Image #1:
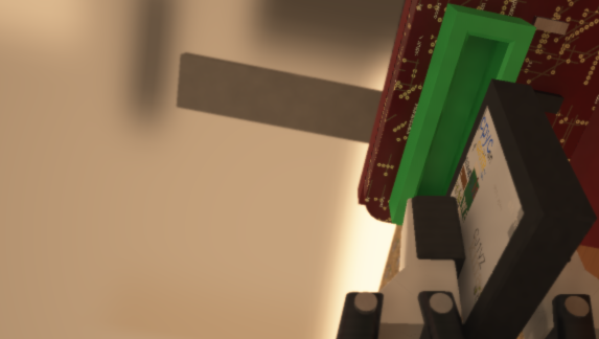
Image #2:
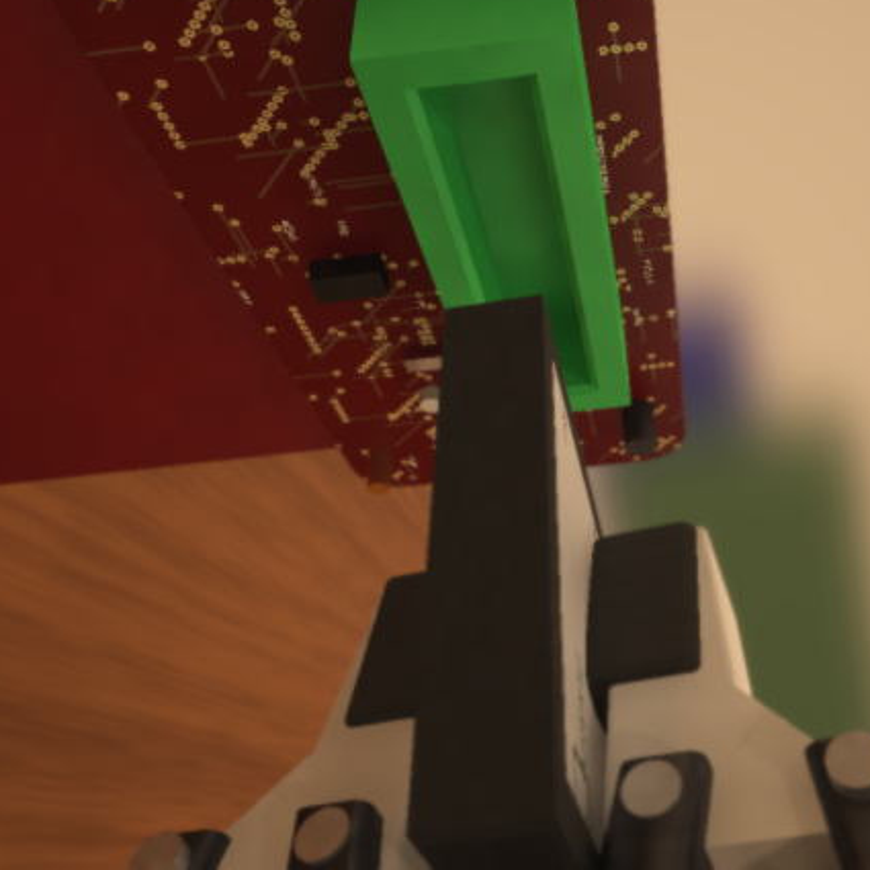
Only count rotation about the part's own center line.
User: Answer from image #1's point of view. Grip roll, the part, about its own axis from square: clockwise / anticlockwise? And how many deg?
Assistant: 9° clockwise
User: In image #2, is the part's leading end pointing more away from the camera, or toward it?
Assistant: Away
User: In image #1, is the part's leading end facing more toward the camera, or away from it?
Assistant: Away
